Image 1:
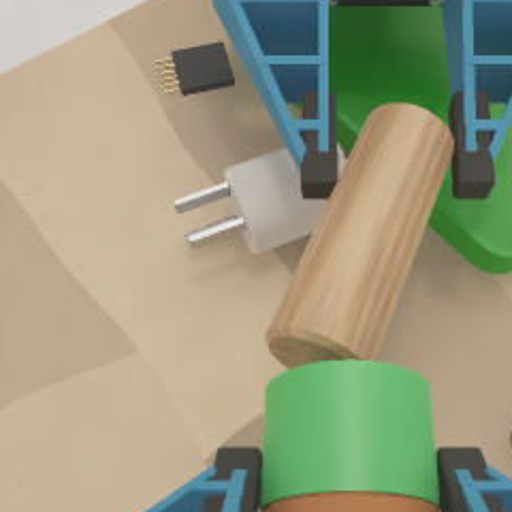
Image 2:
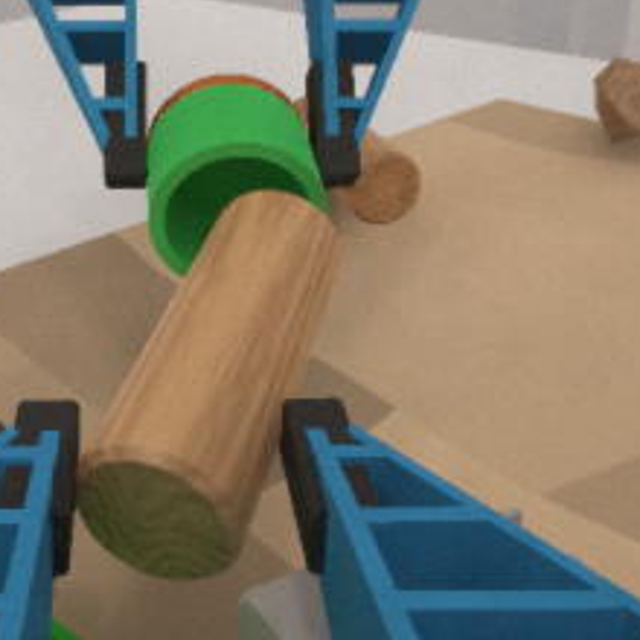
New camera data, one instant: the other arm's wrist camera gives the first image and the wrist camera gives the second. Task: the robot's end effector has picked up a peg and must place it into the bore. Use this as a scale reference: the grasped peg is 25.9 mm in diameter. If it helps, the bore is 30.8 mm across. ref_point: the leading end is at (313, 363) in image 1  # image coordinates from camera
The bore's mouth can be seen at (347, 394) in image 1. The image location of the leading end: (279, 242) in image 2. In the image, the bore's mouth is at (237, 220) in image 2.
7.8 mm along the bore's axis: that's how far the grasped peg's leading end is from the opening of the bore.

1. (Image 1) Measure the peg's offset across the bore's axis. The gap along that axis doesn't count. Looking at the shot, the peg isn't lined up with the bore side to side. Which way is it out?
Left

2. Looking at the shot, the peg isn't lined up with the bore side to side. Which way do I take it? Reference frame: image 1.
Right

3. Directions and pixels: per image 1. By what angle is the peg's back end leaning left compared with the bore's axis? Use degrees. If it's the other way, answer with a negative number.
-21

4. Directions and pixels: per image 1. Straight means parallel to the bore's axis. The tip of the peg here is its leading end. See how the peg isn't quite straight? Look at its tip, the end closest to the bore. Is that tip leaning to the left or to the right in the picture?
Left

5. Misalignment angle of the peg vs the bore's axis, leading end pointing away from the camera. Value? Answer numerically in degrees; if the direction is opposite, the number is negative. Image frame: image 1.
0
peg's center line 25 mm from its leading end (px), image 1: (350, 276)
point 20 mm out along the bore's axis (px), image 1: (345, 315)
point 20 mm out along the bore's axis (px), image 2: (247, 279)
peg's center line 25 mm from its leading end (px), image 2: (245, 316)
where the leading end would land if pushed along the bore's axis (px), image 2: (274, 221)
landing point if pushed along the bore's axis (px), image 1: (313, 394)

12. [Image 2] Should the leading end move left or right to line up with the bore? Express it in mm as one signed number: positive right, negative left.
-7.4

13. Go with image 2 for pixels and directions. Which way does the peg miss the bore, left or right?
right

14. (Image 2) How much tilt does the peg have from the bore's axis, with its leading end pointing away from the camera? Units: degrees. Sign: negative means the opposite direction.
5

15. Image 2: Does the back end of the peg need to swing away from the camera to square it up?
Yes

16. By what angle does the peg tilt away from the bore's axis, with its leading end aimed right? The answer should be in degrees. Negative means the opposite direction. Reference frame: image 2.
21
